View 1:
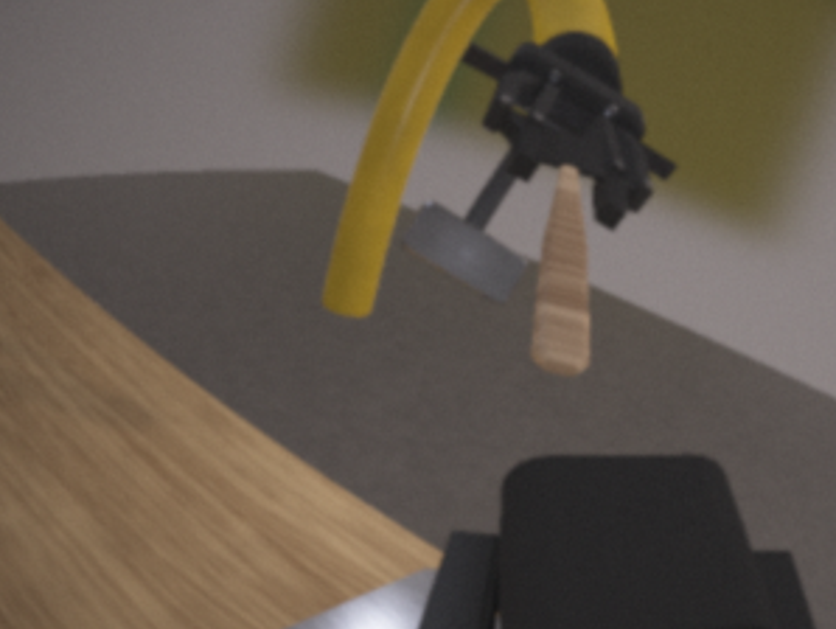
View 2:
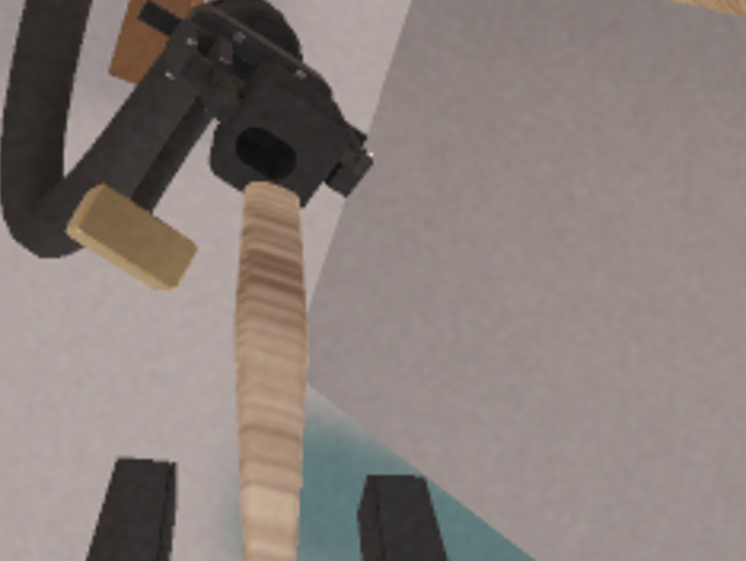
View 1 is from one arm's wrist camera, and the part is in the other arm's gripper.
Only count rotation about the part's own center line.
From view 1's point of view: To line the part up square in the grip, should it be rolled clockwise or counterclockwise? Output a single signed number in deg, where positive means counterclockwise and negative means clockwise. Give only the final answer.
-15
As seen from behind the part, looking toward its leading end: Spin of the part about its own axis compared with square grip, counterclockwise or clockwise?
Clockwise
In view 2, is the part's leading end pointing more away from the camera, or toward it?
Away
